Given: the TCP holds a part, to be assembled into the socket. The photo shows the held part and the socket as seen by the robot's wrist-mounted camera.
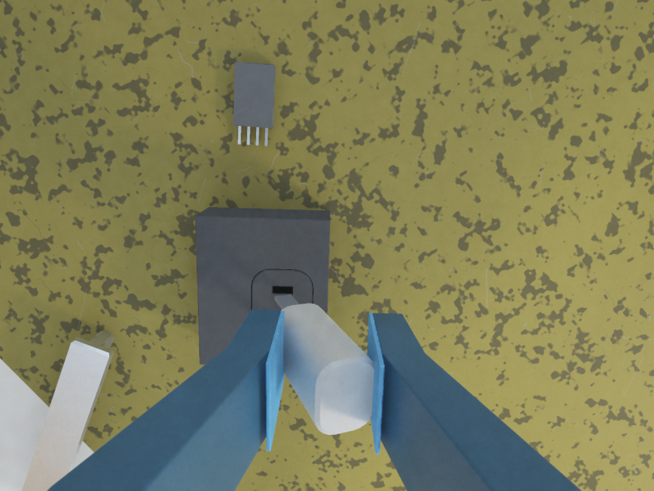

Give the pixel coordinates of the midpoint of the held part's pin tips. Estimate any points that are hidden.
(282, 312)
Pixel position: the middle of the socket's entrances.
(282, 306)
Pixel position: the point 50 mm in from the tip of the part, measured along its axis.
(333, 379)
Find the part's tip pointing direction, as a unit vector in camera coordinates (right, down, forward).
[-0.37, -0.26, 0.89]
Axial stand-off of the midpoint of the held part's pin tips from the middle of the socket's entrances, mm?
3.3 mm
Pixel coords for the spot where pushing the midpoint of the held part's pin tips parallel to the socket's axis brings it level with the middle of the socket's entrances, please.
(282, 309)
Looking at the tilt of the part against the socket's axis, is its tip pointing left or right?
Left
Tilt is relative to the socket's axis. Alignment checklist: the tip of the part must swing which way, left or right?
right
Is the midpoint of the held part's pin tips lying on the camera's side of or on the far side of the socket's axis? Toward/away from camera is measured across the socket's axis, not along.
Far side
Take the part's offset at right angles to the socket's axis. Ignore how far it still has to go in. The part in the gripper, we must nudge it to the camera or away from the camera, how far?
To the camera, 1.2 mm.
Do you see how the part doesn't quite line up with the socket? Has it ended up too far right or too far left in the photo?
It's ended up too far right.
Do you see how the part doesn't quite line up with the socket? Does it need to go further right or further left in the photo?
It needs to go further left.
